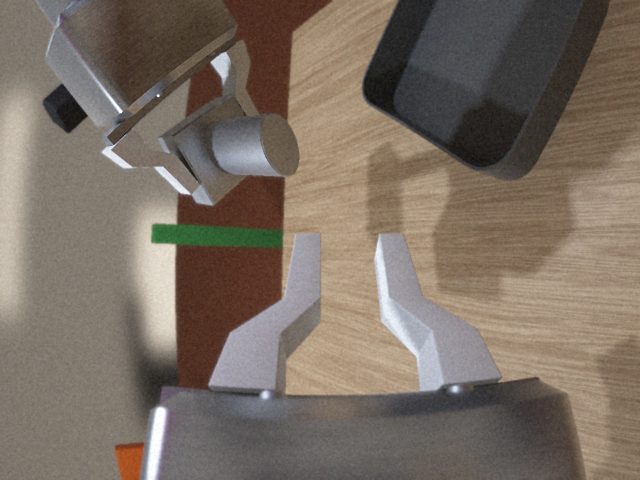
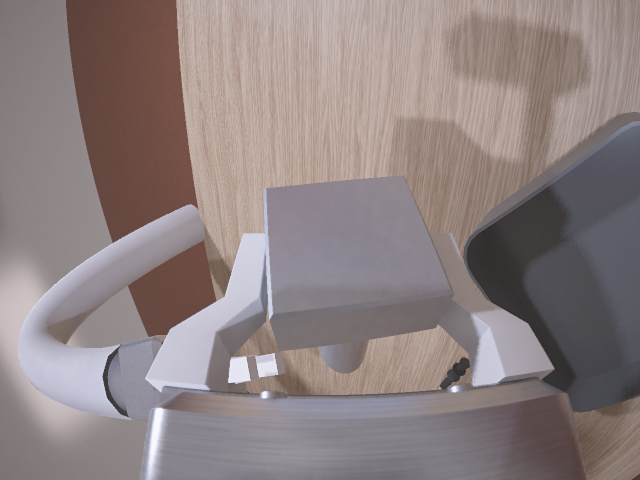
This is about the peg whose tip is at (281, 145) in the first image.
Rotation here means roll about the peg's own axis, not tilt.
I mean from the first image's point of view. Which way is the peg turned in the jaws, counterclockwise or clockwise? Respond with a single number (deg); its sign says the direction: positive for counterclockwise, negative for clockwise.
-8
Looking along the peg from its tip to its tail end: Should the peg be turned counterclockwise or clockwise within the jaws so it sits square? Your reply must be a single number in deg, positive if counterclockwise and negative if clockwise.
8
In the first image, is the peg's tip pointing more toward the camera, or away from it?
toward
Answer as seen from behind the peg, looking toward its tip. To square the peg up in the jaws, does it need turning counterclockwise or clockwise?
clockwise
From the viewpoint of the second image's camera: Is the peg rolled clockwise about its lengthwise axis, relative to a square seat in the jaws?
no
